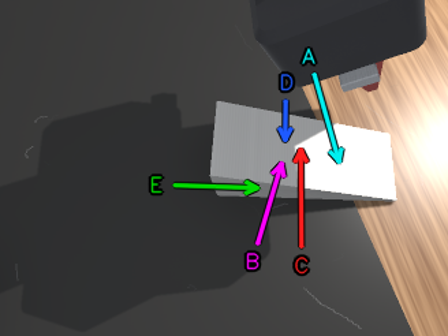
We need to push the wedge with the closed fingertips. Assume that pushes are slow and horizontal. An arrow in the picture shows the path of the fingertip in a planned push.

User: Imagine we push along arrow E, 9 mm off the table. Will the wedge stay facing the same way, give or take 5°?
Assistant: No.
